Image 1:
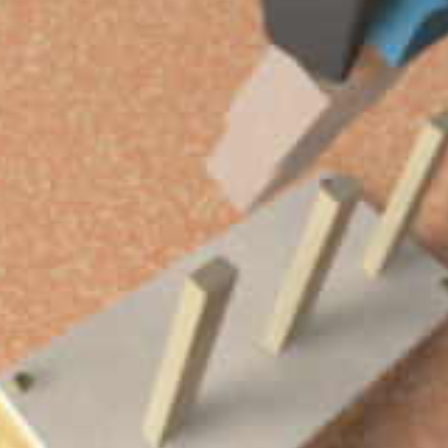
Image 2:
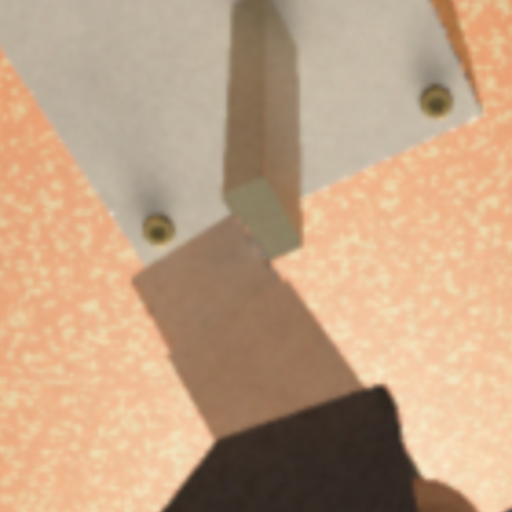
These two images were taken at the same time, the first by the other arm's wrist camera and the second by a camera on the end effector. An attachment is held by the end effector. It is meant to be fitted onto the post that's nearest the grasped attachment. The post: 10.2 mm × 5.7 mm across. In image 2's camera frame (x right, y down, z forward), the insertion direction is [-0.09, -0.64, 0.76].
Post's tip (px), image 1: [214, 273]
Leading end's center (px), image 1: [253, 170]
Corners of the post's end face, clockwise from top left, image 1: [187, 275], [221, 253], [240, 271], [206, 294]
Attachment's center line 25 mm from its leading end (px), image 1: [302, 108]
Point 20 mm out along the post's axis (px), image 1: [235, 208]
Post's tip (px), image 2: [263, 221]
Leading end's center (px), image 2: [220, 306]
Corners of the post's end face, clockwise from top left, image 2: [220, 195], [263, 175], [304, 246], [262, 265]
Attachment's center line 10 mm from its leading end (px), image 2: [250, 352]
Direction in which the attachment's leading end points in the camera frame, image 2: [-0.40, -0.58, 0.71]
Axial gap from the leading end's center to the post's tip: 26.1 mm
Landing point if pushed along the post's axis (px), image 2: [226, 190]
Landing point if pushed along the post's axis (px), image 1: [225, 256]
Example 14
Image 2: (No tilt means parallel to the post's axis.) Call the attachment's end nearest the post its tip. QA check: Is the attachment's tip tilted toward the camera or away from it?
The tip is tilted 3° away from the camera.
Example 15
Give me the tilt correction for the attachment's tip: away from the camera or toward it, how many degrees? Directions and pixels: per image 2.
Toward the camera, 3°
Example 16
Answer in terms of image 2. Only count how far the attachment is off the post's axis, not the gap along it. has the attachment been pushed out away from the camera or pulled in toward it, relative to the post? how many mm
pulled in toward the camera, 3.6 mm
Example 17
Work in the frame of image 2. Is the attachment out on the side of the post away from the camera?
No
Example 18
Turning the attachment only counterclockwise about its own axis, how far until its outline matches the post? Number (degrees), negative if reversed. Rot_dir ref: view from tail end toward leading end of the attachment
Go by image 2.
1
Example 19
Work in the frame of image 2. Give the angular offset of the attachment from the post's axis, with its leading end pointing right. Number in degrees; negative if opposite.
-18
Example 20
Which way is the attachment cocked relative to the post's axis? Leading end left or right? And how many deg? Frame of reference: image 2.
18 degrees left
